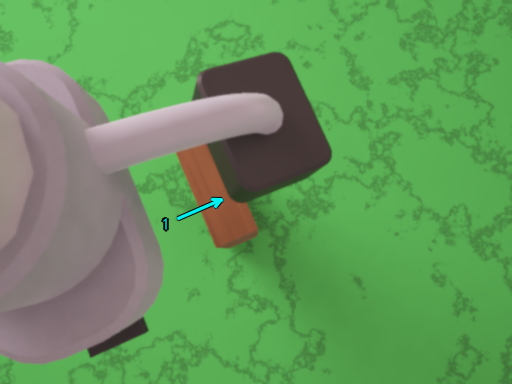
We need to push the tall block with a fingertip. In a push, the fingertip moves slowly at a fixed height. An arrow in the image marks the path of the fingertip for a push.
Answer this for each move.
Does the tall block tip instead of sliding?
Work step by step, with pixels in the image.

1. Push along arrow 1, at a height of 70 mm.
Center of mass: (223, 201)
Path: (178, 218) to (221, 199)
The push is 70 mm up, and the edge of the base is 13 mm past the center of mass.
Tipping takes table friction over about 0.2, and most tables have more.
Answer: Yes
